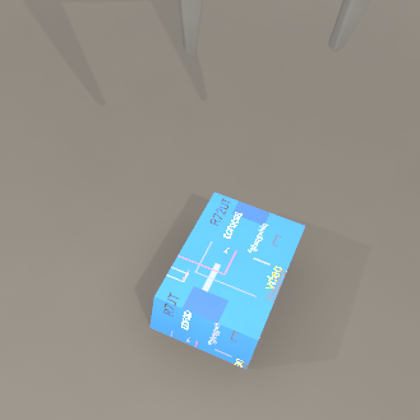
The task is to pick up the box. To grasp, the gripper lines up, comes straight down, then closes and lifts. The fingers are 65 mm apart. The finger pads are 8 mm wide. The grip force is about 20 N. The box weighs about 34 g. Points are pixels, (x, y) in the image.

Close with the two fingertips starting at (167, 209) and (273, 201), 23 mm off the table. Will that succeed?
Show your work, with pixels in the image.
Way in: clear.
The fingers overlap it by 5 mm from their tips.
They meet a corner or a slope.
That's too steep for friction to hold.
Answer: No.
